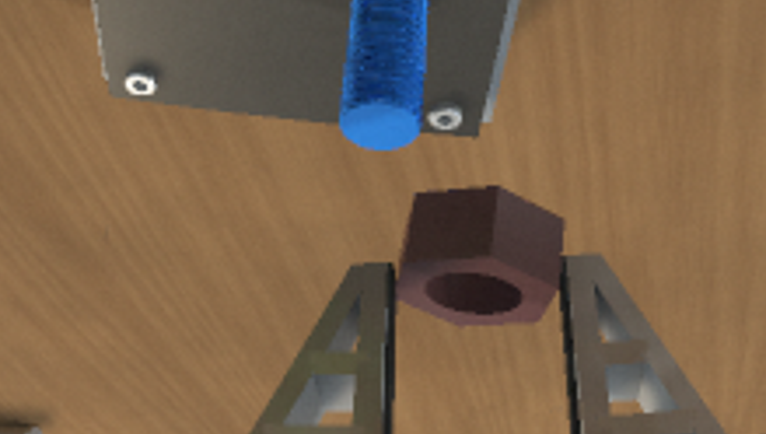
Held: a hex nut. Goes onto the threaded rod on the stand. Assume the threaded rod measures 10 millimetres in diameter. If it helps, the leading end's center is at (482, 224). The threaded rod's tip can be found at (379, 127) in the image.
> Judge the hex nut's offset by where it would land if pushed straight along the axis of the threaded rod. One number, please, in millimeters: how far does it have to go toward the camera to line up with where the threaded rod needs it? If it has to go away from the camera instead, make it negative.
-2.0 mm

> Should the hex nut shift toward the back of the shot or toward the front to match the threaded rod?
Toward the back

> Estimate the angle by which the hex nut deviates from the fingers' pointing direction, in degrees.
10 degrees

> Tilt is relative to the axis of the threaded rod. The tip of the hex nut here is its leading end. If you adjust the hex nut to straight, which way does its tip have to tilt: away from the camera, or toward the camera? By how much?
Away from the camera, 4 degrees

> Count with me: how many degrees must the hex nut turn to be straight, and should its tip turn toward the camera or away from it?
4 degrees, away from the camera.

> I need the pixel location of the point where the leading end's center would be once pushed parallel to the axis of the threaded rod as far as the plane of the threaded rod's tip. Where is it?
(483, 121)

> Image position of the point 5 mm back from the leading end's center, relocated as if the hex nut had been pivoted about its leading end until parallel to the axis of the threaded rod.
(482, 263)

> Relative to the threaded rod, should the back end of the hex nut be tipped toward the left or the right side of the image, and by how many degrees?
Toward the right side, 6 degrees

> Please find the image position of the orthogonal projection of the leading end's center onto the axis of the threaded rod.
(371, 229)

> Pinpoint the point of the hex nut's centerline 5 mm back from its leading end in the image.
(477, 265)

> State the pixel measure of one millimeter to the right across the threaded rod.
8.5

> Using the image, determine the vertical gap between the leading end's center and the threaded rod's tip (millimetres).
14.3 mm

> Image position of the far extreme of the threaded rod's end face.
(379, 151)
